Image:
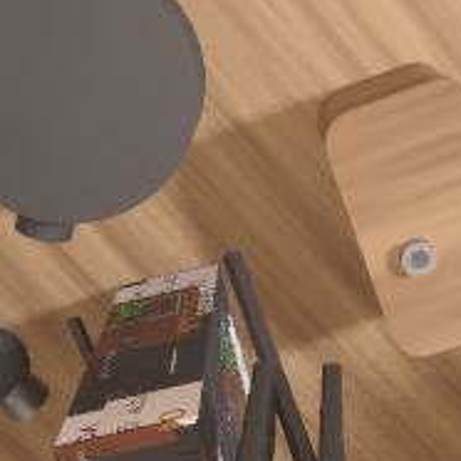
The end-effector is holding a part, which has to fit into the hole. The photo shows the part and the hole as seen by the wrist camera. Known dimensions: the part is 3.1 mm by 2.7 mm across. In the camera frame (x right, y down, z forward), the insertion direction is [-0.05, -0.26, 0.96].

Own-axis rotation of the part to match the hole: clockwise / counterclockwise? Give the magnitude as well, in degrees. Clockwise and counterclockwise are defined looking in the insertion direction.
Can't tell exactly from this view: somewhere between 12° counterclockwise and 48° counterclockwise. I'd look again from closer, or from another side.
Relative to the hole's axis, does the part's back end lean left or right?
Right
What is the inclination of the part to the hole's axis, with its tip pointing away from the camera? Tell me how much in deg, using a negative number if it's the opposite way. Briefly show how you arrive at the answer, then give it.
Tip at (232, 256)
30 mm back along its center line: (286, 409)
If it were straight, that would be at (225, 326)
The difference has a component of 108.5 px away from the camera
At about 7.05 px/mm, that's 108.5 / 7.05 = 15.4 mm
Its back end leans asin(15.4 / 30) = 31° that way, so its tip points towards the camera
Final answer: -31
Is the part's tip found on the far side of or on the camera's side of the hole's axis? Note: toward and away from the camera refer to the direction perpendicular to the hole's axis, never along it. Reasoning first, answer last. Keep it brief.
Tip at (232, 256), hole at (419, 259)
Gap along the axis ≈ 20.0 mm
Pushed straight in, it lands at (235, 222)
Its miss has a component of 78.0 px towards the camera
Scale that way ≈ 5.38 px/mm
Offset = 78.0 / 5.38 = 14.5 mm
Final answer: Camera's side
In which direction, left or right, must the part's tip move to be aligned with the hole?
Right
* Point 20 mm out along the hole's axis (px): (439, 297)
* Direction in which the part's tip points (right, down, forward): [-0.30, -0.67, 0.68]
